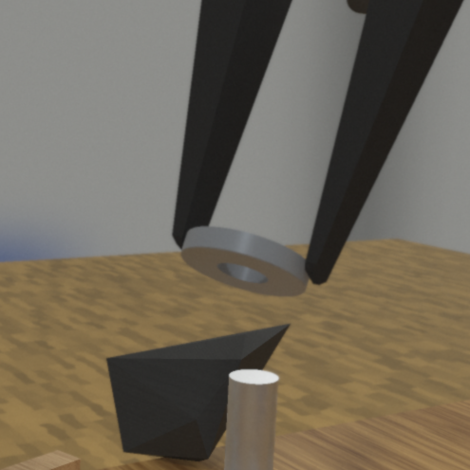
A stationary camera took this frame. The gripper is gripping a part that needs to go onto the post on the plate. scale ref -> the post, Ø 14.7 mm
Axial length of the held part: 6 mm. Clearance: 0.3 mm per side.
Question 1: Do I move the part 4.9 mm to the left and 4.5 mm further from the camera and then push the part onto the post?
Not yet. That move goes the wrong way. Tilt the part's upper end 13 degrees to the left and 26 degrees nearer to the camera, pivoting on its lower end. Move the part 4.9 mm to the right and 4.5 mm further from the camera. Then guide it straight on.
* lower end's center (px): (242, 273)
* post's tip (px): (253, 376)
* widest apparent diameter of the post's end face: 49 px
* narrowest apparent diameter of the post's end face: 14 px
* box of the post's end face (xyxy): [229, 369, 278, 383]
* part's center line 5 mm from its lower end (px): (247, 257)
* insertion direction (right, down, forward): [-0.04, 0.99, 0.16]
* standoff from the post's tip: 31.8 mm
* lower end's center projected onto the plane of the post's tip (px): (236, 379)
